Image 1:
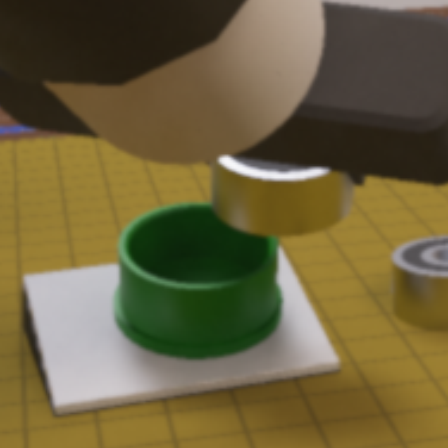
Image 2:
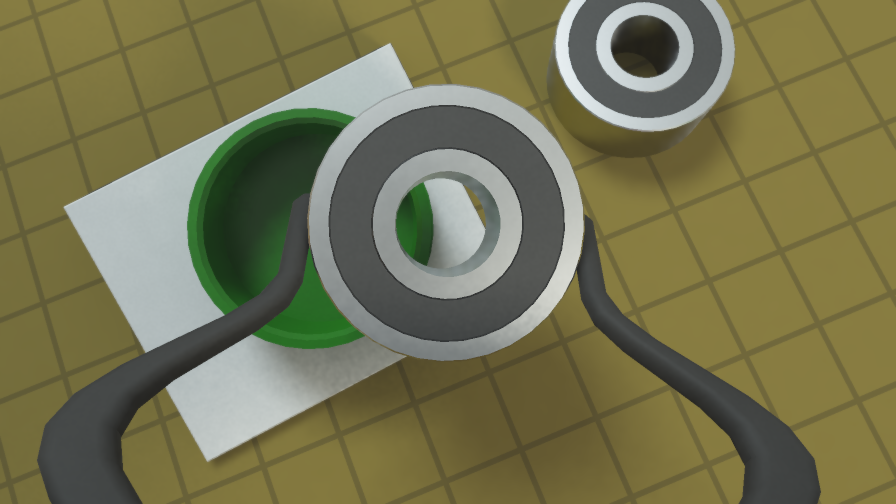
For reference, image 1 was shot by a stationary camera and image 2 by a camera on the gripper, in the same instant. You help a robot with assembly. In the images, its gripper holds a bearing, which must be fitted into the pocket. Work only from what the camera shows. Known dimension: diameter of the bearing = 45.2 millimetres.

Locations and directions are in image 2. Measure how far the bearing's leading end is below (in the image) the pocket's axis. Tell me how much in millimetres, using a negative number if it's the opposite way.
-1

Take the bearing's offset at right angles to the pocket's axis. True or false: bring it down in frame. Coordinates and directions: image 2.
True

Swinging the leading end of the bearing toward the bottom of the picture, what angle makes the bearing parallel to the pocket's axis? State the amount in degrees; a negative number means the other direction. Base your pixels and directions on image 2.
0

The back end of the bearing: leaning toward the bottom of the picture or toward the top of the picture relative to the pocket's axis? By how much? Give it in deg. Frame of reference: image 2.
0°

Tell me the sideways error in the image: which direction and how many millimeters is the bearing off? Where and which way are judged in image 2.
Right, 26 mm

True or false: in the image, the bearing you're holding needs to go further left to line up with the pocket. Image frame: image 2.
True

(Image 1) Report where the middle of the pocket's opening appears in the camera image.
(199, 243)

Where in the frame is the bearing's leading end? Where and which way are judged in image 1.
(282, 199)

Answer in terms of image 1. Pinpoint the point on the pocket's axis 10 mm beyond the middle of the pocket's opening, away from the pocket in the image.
(199, 216)

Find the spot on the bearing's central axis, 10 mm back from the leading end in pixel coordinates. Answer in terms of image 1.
(282, 171)

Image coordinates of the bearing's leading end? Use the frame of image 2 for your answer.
(441, 223)

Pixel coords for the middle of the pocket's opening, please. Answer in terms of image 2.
(311, 229)

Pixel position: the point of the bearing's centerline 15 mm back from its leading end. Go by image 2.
(445, 224)

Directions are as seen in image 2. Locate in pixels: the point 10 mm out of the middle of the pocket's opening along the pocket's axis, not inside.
(305, 230)

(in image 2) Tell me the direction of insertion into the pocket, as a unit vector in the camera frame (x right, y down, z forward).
[-0.09, -0.05, 0.99]

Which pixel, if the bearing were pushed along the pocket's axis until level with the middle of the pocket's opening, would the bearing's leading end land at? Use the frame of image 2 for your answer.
(433, 223)

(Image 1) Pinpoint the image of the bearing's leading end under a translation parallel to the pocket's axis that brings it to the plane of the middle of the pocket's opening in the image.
(280, 251)
